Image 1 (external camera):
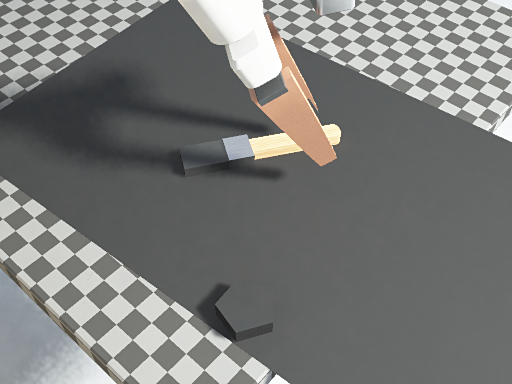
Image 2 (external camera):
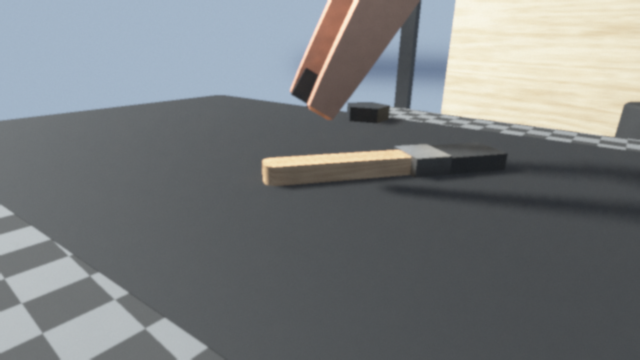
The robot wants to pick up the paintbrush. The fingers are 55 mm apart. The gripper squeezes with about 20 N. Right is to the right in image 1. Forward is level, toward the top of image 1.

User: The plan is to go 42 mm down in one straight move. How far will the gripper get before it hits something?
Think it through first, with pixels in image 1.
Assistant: Path of the gripper's tip: (319, 136) to (315, 165)
Height above the table: 40 mm to -1 mm
After 25 mm, a finger hits the paintbrush at (303, 138).
Answer: About 25 mm
